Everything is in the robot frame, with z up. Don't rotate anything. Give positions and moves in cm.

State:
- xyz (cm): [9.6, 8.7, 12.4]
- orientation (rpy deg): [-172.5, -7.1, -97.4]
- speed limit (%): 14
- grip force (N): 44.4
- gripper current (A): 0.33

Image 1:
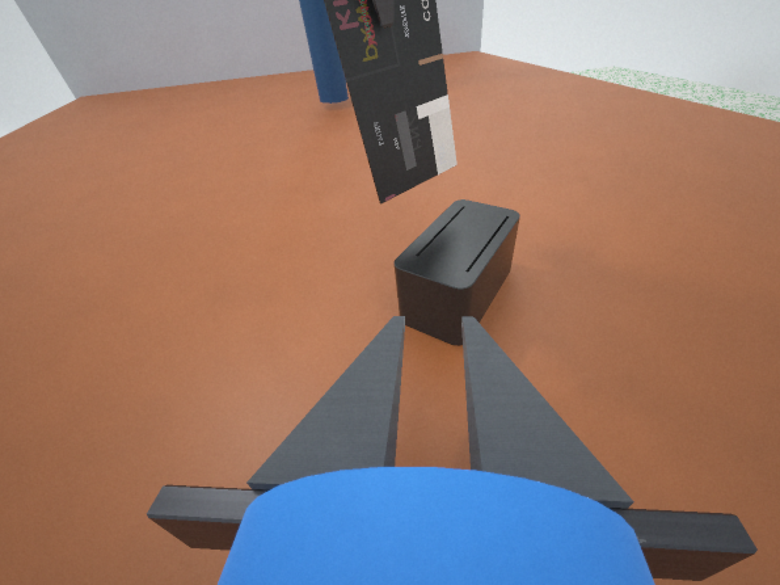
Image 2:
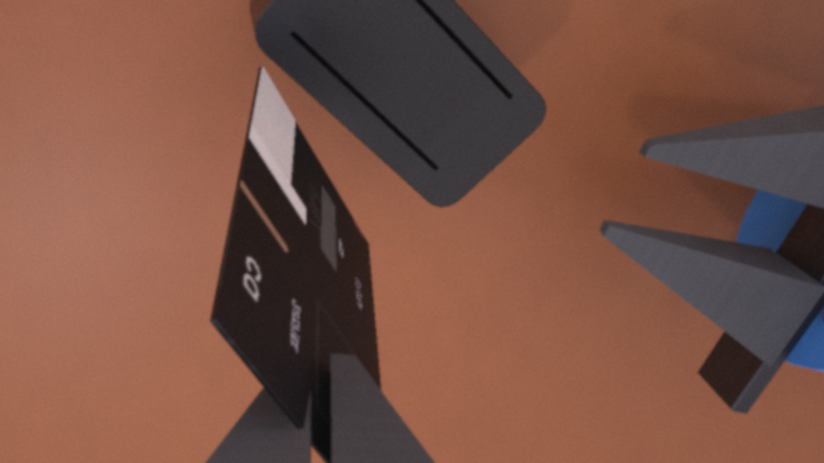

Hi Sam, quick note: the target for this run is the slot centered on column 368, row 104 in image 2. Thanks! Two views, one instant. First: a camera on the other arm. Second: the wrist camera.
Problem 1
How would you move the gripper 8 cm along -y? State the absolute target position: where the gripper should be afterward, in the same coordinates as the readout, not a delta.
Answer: [9.6, 0.7, 12.4]
